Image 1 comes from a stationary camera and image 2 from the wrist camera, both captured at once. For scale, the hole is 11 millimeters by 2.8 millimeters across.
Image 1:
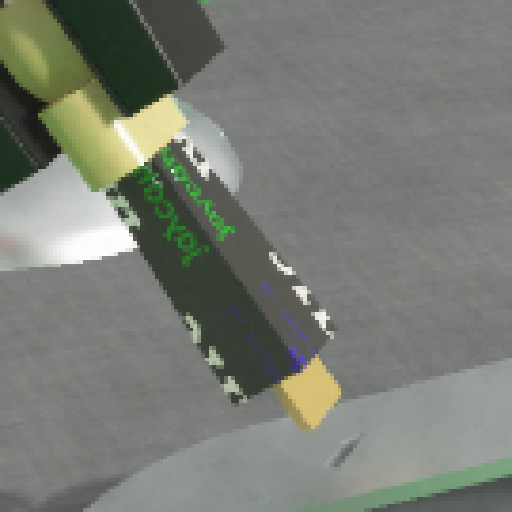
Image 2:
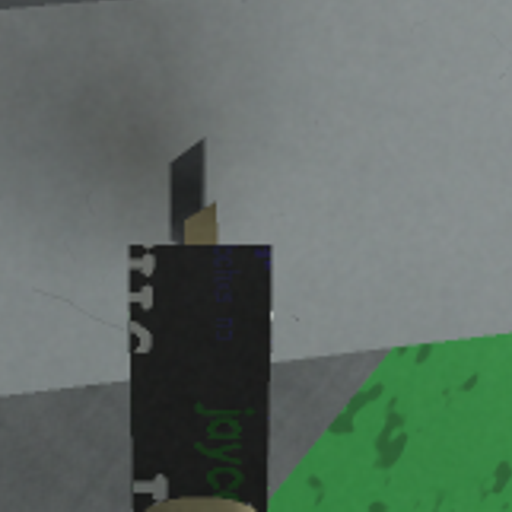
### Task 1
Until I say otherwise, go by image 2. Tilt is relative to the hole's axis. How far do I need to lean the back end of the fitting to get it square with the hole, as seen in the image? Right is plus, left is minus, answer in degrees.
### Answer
10.9°
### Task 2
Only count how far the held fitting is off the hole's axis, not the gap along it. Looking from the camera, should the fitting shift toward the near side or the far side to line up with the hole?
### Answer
Near side
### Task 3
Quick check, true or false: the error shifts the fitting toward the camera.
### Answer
False
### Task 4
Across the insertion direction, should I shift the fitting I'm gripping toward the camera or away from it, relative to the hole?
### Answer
I should shift it toward the camera.
